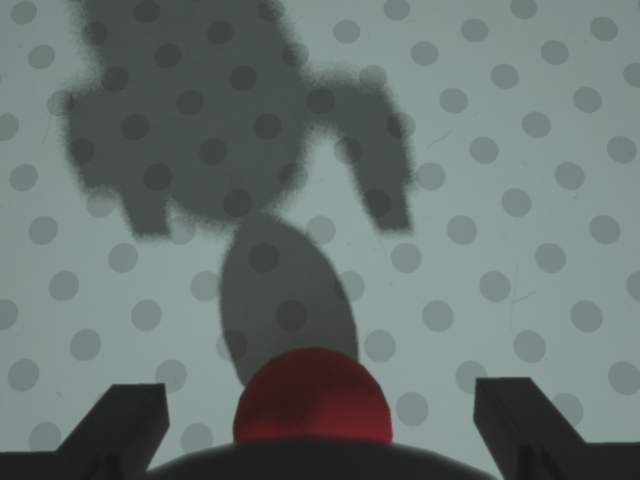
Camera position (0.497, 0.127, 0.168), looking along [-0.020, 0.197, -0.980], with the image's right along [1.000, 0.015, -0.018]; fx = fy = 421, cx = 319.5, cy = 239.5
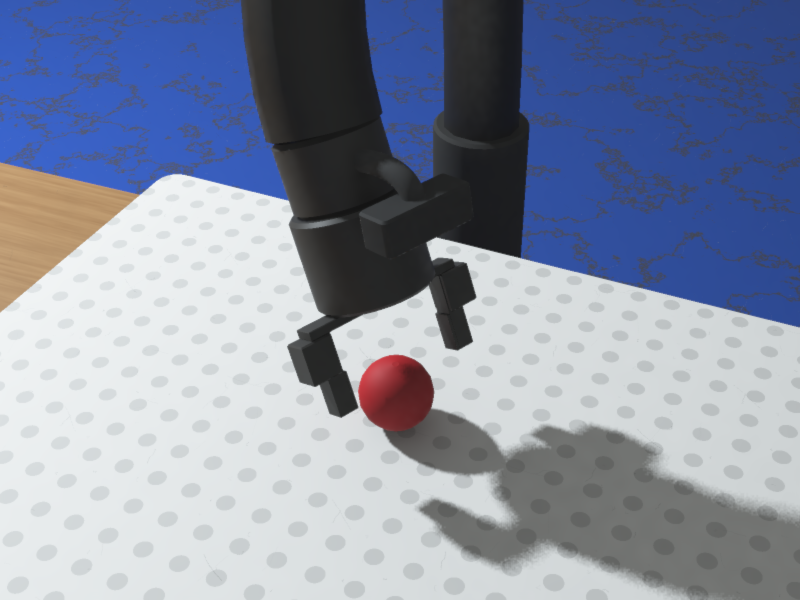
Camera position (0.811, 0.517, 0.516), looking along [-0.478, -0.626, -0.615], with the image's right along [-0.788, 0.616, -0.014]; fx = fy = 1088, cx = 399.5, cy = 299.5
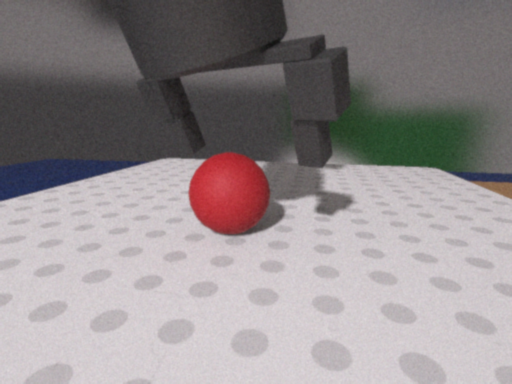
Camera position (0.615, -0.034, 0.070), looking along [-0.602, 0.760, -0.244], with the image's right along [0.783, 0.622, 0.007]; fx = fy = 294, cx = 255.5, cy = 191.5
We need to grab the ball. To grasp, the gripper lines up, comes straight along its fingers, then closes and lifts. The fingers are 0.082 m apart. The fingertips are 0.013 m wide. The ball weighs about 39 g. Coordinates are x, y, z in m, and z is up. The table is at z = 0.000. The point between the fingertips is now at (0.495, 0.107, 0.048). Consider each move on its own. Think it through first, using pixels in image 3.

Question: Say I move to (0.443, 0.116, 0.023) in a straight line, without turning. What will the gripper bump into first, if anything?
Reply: Path of the gripper's tip: (245, 154) to (202, 180)
Height above the table: 0.048 m to 0.023 m
After 0.028 m, a finger hits the ball at (266, 180).
Answer: The ball

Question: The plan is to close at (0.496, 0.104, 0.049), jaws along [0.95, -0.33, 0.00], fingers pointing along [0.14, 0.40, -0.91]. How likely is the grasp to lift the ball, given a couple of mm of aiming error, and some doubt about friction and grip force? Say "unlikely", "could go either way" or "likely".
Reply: Open fingertips: (215, 147) and (284, 161)
Their height above the table: 0.049 m
Way in: clear.
The fingers overlap it by 0.004 m from their tips.
They meet a corner or a slope.
That's too steep for friction to hold.
Answer: unlikely
